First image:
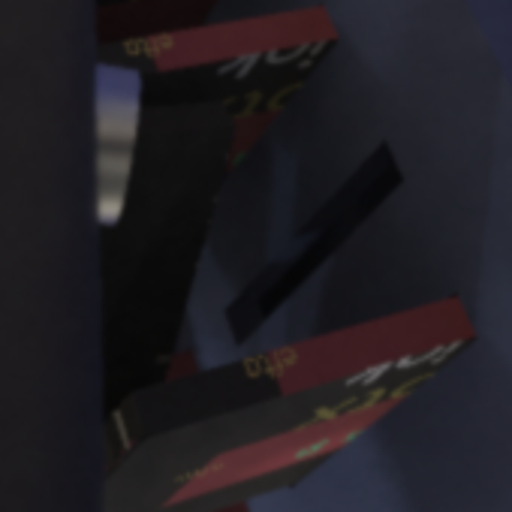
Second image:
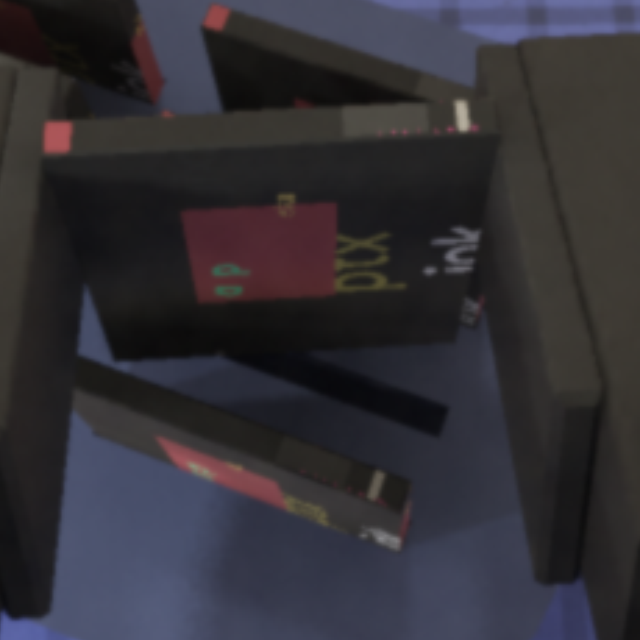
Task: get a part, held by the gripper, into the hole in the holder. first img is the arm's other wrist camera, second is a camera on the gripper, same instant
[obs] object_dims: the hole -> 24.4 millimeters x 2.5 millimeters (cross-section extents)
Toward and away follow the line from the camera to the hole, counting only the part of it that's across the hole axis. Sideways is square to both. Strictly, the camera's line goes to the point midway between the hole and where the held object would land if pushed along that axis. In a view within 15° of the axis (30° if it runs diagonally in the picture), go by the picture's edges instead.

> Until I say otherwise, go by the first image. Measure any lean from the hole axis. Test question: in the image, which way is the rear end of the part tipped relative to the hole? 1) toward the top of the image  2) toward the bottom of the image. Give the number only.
1
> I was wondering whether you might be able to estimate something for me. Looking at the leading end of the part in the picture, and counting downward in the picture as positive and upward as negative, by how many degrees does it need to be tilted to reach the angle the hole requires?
-6°
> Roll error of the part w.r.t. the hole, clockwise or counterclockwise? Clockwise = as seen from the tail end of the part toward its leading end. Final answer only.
Counterclockwise
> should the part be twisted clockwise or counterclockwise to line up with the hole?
clockwise
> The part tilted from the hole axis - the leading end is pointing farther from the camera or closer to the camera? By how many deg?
Closer, 2°
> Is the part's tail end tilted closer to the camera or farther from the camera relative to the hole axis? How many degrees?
Farther, 2°
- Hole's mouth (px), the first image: [305, 251]
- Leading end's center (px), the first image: [184, 283]
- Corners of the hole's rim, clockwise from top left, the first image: [385, 138], [404, 180], [237, 348], [223, 310]
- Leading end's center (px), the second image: [284, 339]
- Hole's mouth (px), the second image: [291, 366]
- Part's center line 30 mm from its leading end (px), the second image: [272, 143]
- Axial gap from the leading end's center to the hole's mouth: 8 mm
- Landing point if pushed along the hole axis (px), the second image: [291, 365]
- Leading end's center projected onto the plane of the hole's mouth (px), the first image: [305, 251]
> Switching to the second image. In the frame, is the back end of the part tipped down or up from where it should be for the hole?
up
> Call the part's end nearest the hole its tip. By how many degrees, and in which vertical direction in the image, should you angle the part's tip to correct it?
6° up
